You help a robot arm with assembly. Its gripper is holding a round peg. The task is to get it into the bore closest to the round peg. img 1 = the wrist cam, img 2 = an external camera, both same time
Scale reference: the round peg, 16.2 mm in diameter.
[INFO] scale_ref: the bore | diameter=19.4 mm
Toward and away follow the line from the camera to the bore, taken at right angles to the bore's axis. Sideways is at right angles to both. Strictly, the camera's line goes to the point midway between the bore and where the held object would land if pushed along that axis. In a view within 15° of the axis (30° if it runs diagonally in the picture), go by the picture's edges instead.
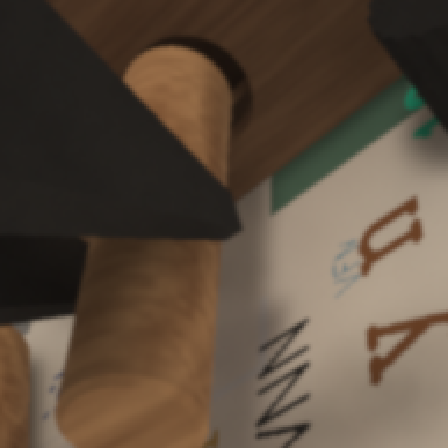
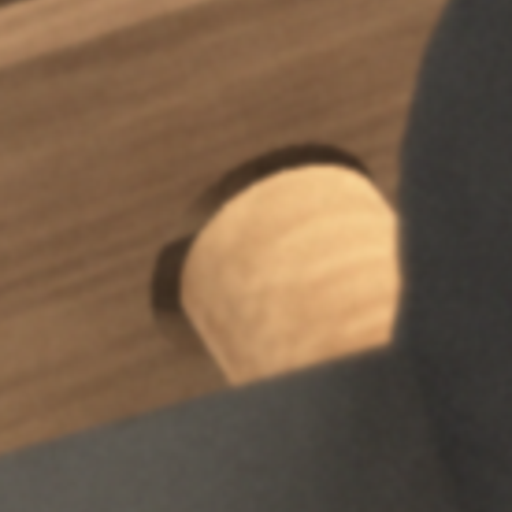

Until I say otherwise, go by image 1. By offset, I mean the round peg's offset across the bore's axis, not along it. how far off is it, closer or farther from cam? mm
closer, 1.2 mm
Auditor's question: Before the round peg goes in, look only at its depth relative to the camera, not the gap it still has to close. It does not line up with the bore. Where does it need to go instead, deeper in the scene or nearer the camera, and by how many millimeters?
Deeper in the scene, 1.2 mm
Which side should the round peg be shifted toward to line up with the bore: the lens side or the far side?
the far side
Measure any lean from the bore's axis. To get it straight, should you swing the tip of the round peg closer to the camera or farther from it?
farther
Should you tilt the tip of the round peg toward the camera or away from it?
away
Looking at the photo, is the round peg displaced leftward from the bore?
Yes
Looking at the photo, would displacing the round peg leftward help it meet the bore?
No
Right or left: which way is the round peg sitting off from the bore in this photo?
left
